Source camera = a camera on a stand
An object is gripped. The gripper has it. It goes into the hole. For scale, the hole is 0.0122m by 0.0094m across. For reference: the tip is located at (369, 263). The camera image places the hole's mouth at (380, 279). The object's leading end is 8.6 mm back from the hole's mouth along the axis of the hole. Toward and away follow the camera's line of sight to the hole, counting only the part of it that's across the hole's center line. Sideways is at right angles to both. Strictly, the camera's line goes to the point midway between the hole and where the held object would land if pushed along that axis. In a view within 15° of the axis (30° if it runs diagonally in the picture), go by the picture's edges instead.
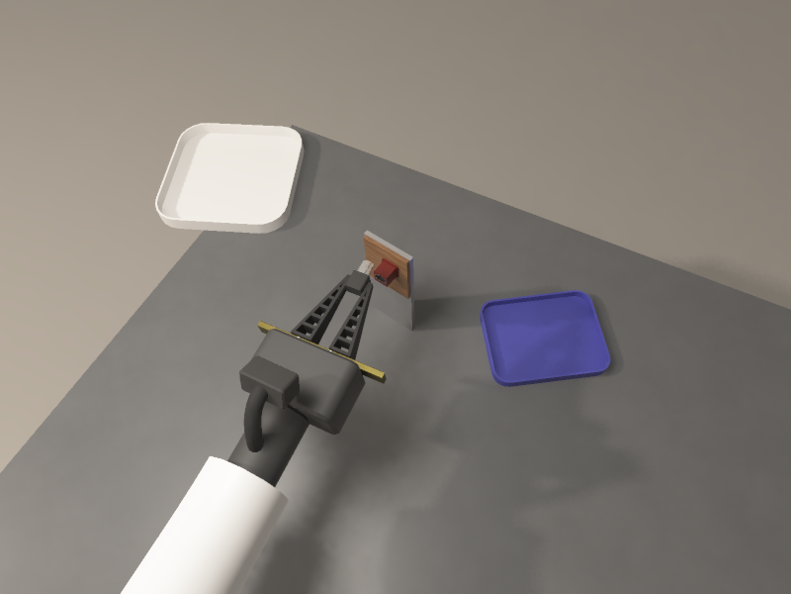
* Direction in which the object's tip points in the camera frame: [0.43, -0.81, 0.39]
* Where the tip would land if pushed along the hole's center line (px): (374, 257)
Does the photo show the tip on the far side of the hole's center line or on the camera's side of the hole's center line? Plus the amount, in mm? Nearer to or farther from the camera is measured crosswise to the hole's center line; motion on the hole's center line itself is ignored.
Can't tell exactly from this view: probably between 33.0 mm to the camera's side and 22.0 mm to the camera's side. I'd look again from closer, or from another side.
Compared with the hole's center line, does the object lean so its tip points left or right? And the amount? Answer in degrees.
11.6° left
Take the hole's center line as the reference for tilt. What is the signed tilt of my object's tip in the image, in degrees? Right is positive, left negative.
-11.6°
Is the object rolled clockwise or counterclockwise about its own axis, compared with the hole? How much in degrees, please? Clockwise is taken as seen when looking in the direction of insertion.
Can't tell exactly from this view: probably between 23.0° clockwise and 17.0° counterclockwise. A closer look or another angle would help.
